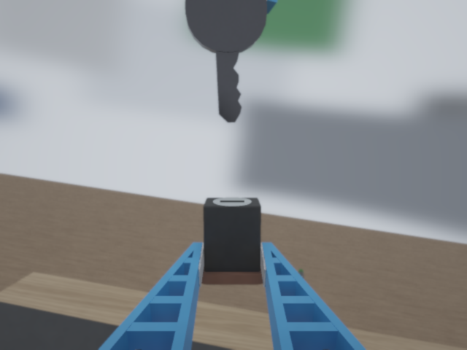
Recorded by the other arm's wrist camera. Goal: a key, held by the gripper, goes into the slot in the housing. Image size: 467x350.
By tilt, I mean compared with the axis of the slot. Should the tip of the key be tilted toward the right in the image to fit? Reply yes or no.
no
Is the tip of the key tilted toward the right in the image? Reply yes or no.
yes
